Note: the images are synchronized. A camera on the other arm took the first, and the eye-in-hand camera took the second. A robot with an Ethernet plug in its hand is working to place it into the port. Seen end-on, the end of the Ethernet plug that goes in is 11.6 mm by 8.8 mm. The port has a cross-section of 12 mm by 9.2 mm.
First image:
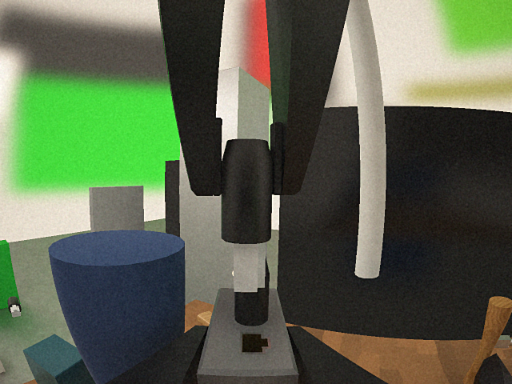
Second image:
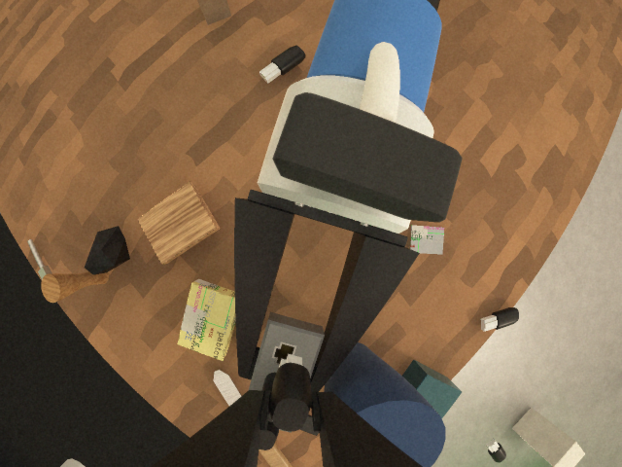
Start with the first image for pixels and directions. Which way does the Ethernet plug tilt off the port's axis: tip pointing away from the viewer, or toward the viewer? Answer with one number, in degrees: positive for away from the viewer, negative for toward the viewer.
0
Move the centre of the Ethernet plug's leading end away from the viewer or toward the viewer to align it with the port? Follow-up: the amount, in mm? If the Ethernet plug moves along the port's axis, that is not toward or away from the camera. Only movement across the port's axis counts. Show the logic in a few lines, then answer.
The first image: tip at [246, 284], port at [252, 342]
The second image: tip at [291, 366], port at [285, 355]
Let g be the gap along the axis, d the offset away from the first image's camera, and s the offset to the right in the first image
s ≈ -2.0 mm
In the first image it looks 17.8 mm out along the axis: 0.81 g + 0.59 d + 0.01 s = 17.8
In the second image it looks 5.0 mm out along the axis: 0.39 g + 0.9 d - 0.19 s = 5.0
Solving: g = 26.7 mm, d = -6.4 mm
Answer: away, 6.4 mm
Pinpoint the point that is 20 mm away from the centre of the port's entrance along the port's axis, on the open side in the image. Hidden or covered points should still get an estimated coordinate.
[252, 295]
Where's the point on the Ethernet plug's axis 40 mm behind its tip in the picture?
[247, 150]
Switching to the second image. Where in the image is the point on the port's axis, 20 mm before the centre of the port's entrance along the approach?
[284, 370]
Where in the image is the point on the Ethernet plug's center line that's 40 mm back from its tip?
[290, 412]
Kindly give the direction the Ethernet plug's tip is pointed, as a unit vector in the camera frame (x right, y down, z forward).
[-0.05, -0.02, 1.00]
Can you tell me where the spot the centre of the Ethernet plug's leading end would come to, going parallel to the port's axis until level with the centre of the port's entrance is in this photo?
[292, 346]
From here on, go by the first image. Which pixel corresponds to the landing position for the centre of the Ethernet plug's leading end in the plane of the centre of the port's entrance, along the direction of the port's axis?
[246, 353]
